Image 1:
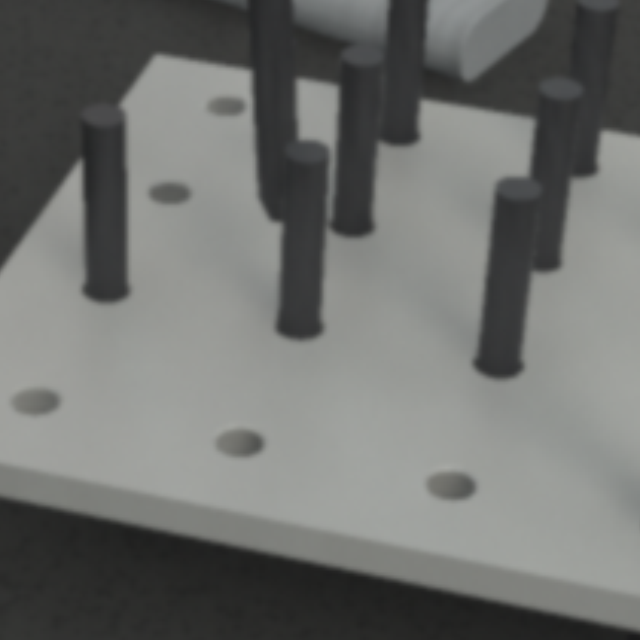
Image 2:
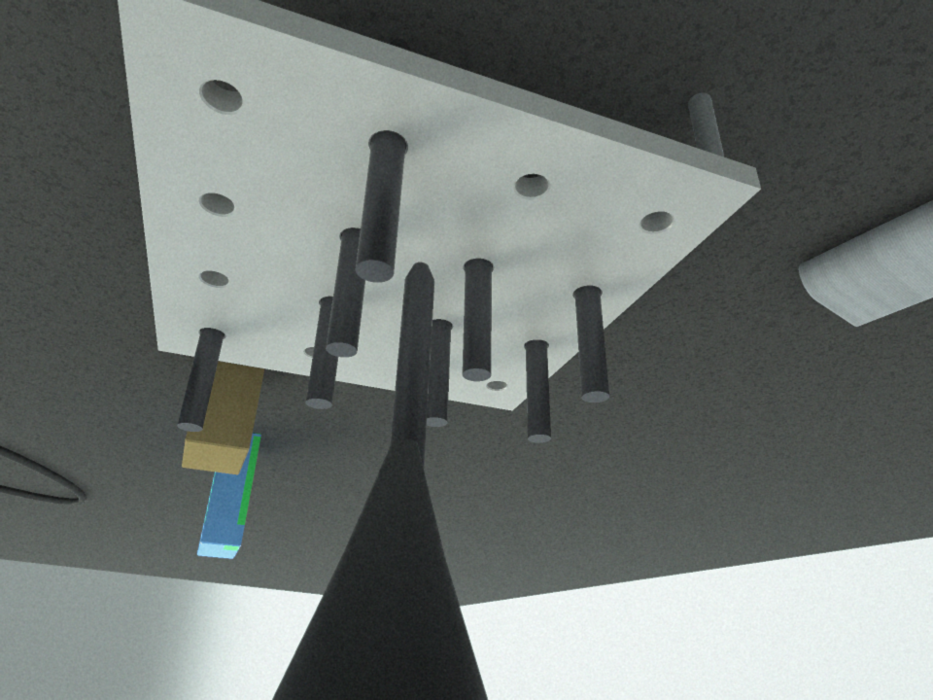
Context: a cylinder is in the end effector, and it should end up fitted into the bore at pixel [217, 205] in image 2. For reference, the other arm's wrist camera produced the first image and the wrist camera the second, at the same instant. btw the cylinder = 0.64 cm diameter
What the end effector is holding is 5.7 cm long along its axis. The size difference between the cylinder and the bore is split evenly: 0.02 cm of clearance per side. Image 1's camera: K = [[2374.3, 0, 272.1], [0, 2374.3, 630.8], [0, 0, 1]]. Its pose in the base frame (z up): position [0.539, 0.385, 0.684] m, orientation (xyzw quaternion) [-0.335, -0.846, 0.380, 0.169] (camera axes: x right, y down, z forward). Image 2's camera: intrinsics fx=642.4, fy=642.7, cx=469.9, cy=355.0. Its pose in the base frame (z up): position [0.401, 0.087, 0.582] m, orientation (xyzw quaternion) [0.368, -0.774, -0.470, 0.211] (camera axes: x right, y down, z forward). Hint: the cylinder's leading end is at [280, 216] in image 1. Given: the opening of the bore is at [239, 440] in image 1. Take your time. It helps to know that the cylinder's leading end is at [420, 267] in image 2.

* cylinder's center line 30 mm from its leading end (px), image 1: [271, 30]
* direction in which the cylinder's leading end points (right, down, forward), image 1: [0.04, 0.75, 0.66]
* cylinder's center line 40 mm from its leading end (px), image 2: [408, 435]
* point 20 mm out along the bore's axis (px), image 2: [196, 283]
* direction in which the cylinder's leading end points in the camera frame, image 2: [0.02, -0.85, 0.53]
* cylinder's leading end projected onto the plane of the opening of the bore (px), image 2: [423, 233]
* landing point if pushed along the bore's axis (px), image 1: [278, 269]
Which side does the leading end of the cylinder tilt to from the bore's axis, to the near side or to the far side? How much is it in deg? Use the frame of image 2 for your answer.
far side, 4 degrees
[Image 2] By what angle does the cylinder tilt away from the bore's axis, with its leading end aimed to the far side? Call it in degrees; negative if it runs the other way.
+4
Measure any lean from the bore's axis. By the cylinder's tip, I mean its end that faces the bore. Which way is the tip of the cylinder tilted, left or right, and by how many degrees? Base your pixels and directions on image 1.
Right, 4 degrees
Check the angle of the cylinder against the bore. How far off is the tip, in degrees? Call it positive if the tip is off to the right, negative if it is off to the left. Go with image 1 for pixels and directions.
+4°
